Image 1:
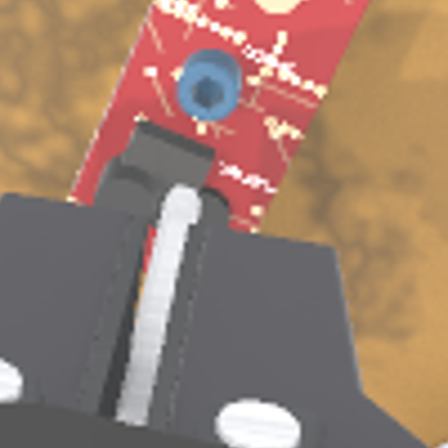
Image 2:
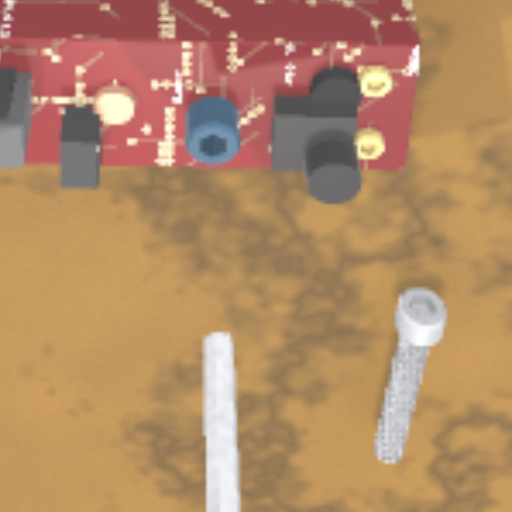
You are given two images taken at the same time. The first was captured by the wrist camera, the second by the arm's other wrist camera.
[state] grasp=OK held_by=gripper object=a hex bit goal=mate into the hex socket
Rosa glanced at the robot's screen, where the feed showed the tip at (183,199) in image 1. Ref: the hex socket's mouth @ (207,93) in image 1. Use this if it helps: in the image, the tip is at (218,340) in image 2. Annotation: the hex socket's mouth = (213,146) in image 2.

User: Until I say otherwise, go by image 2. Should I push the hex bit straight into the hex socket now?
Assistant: Not yet. Twist the hex bit 15° clockwise, as seen from its tail end. Then slide it straight in.
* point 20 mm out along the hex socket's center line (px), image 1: (190,170)
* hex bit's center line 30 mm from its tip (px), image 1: (145,372)
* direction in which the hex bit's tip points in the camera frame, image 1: [0.04, -0.42, 0.91]
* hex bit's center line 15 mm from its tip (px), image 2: (222,485)
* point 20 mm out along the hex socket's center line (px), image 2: (216,285)
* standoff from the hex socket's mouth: 27 mm
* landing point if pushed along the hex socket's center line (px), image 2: (213,146)
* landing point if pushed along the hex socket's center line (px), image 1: (207,94)

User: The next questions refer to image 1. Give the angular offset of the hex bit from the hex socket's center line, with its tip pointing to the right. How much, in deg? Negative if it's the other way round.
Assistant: 0

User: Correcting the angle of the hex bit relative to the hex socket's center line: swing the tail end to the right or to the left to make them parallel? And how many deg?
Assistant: 0°
